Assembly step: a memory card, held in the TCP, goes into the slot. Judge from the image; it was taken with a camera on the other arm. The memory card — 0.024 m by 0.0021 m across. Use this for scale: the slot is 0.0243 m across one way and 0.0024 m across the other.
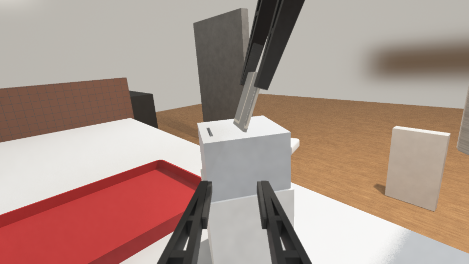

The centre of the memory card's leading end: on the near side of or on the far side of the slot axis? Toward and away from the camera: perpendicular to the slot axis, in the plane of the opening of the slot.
near side
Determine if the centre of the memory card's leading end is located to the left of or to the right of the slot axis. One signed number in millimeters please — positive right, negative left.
18.9
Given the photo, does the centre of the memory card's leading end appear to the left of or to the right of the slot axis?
right
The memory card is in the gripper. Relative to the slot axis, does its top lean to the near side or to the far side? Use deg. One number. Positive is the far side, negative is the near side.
6
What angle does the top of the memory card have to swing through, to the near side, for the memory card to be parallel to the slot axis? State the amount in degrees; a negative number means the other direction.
6
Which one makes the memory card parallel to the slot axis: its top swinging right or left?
left
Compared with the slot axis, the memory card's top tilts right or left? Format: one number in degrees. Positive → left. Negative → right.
-21
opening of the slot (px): [209, 131]
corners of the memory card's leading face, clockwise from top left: [232, 123], [236, 124], [246, 132], [242, 131]
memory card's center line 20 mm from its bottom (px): [249, 93]
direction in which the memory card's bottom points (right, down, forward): [-0.29, 0.95, 0.15]
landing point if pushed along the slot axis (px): [240, 146]
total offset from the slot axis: 41.6 mm
